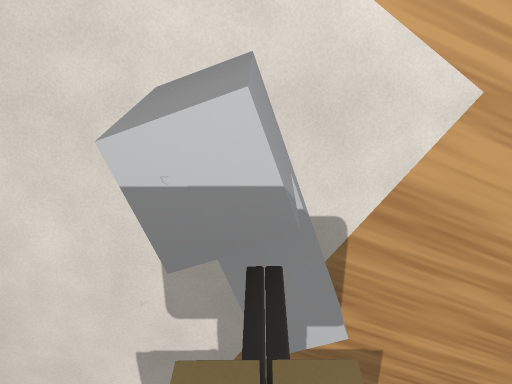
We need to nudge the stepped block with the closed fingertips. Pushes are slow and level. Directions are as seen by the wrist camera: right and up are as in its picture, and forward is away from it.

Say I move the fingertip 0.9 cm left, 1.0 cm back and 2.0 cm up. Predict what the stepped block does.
It slides along with almost no turn.

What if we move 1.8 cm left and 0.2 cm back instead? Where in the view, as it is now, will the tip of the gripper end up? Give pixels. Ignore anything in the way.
(195, 297)

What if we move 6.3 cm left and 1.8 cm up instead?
(23, 227)

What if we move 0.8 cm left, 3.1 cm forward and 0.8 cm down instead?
(237, 297)

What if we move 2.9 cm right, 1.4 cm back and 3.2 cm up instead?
(394, 168)

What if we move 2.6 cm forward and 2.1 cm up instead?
(263, 210)
